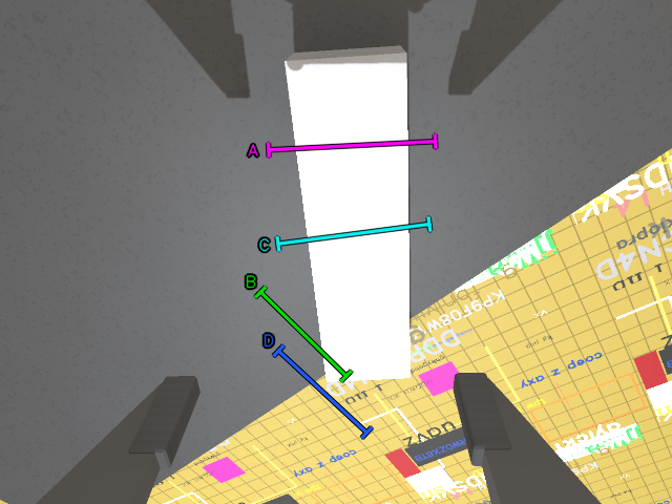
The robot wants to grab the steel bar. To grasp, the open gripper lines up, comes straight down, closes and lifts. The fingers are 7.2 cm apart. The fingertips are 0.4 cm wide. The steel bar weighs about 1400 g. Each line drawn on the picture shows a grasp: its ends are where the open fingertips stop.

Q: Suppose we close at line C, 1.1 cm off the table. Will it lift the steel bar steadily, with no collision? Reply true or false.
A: true
